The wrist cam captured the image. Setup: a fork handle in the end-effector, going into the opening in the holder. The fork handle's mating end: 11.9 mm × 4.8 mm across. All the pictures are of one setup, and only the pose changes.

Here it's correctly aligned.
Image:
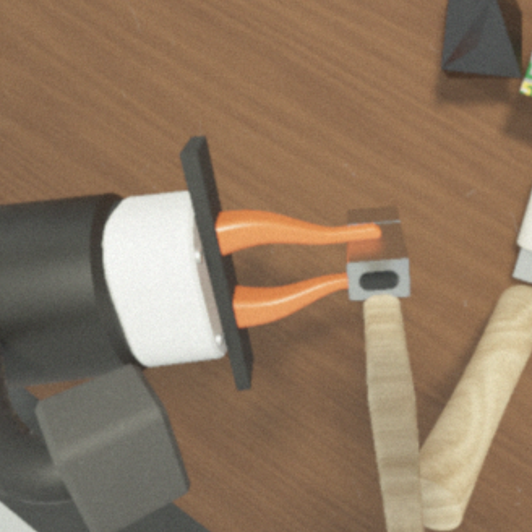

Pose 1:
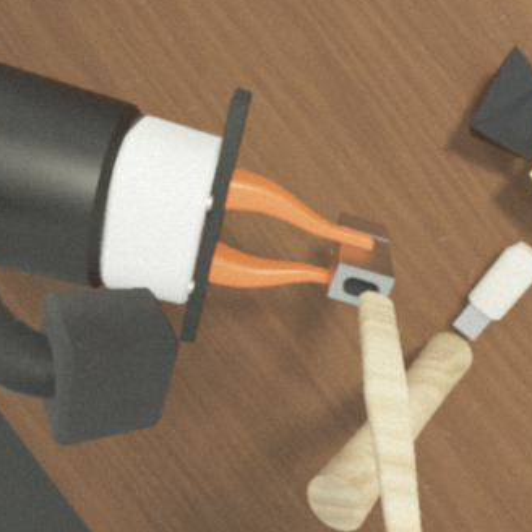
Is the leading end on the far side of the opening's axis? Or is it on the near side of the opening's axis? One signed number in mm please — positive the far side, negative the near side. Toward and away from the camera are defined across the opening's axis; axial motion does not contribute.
-8.4
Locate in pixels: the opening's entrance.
(361, 288)
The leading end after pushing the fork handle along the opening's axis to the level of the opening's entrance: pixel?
(372, 268)

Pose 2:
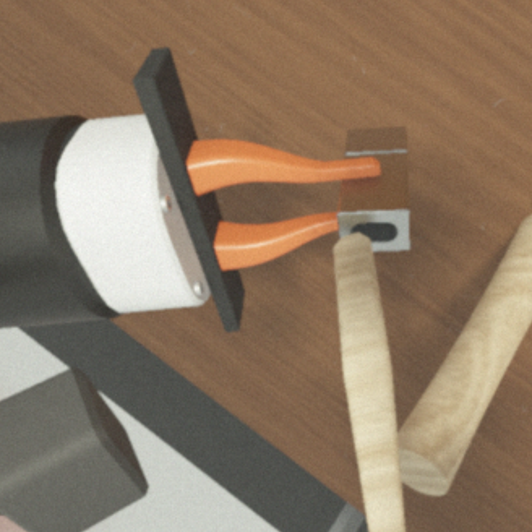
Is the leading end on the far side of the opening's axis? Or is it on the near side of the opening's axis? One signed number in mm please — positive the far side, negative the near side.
+0.7
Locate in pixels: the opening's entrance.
(374, 232)
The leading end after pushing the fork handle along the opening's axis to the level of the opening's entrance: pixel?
(351, 233)

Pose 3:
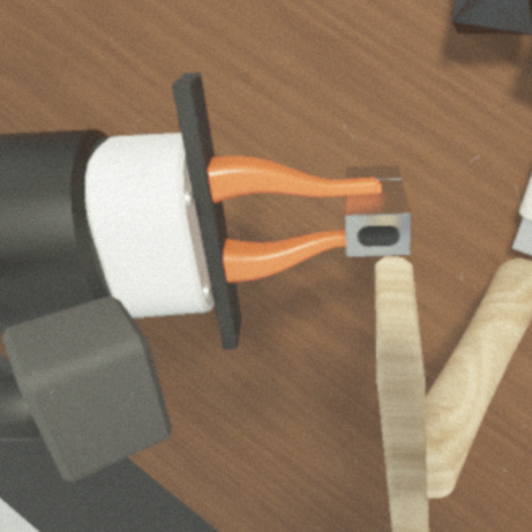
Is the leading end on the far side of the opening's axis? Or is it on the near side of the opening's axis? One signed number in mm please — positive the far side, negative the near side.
+3.3
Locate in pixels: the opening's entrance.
(378, 236)
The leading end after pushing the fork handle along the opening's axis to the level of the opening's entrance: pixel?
(390, 243)

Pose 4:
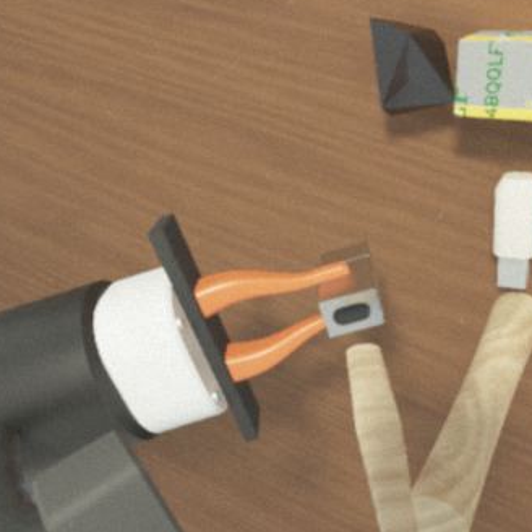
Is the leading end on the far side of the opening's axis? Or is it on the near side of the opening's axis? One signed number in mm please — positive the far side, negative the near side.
+5.1
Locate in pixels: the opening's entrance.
(351, 314)
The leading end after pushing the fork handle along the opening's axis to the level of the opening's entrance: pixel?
(360, 325)

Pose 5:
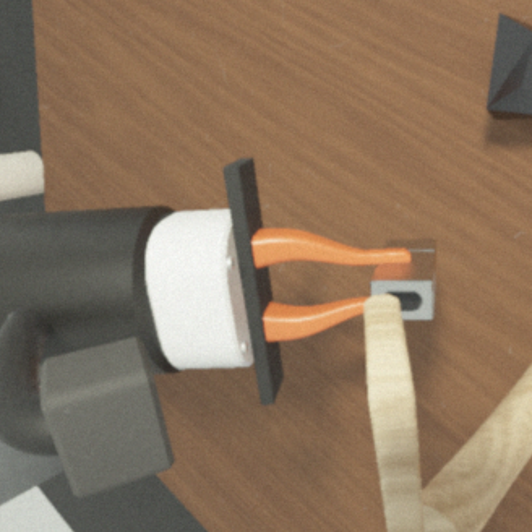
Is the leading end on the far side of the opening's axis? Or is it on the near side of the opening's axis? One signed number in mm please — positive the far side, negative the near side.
-4.0
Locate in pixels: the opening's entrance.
(401, 301)
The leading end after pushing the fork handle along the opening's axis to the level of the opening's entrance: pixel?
(384, 286)

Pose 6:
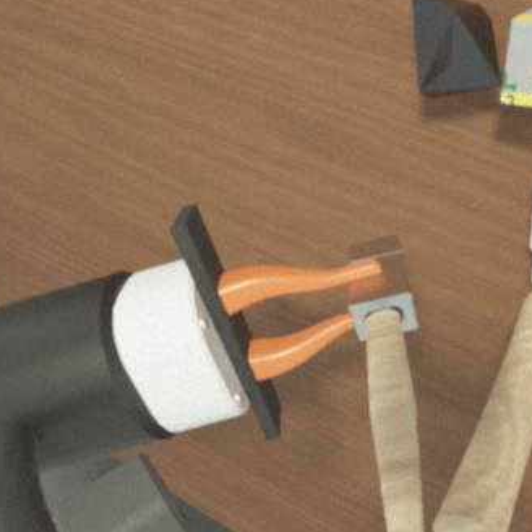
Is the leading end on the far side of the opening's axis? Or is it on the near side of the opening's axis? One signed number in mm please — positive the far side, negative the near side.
-4.9
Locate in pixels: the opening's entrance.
(384, 318)
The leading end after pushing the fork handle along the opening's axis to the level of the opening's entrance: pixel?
(381, 306)

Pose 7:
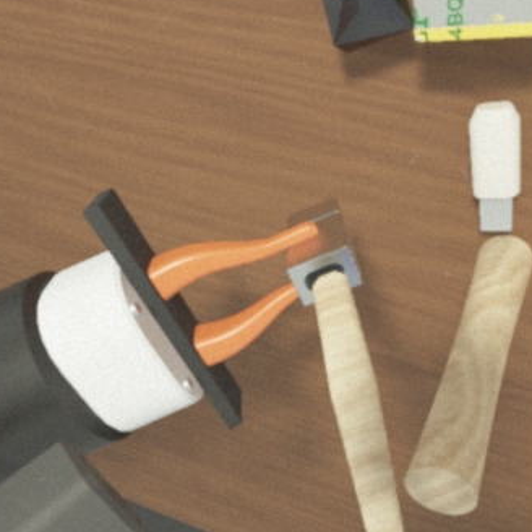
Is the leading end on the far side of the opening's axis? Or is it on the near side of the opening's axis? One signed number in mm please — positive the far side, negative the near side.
-3.0
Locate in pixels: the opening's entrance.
(325, 277)
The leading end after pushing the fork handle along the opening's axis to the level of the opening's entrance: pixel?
(327, 269)
